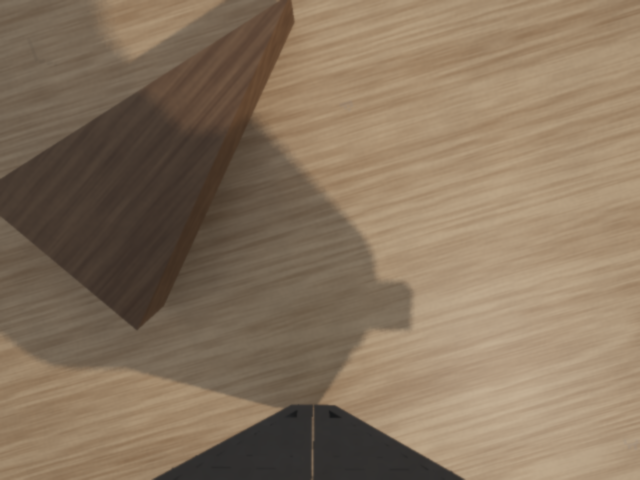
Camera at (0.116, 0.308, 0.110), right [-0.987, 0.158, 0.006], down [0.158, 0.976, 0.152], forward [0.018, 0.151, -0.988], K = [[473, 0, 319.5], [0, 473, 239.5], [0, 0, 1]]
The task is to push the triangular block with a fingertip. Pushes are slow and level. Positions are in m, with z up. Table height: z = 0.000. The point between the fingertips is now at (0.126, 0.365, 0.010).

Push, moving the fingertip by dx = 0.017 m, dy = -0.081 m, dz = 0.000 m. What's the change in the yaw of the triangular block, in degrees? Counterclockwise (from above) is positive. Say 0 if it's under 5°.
33

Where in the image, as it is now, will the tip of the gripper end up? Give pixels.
(165, 70)

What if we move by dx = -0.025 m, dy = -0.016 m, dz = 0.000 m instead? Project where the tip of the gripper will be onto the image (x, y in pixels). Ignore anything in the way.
(413, 343)
